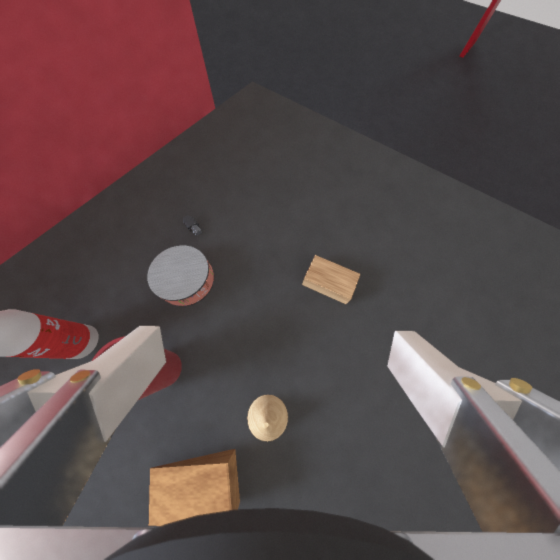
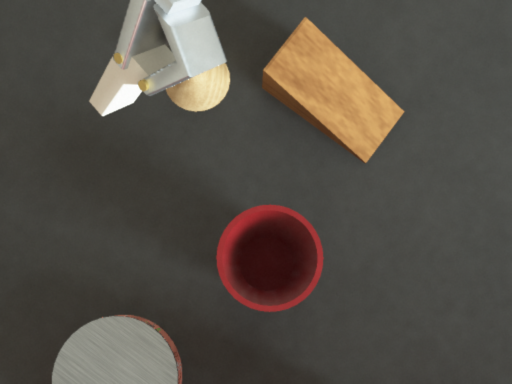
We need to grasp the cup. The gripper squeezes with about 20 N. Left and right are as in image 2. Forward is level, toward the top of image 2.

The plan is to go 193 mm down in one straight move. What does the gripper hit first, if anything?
Nothing
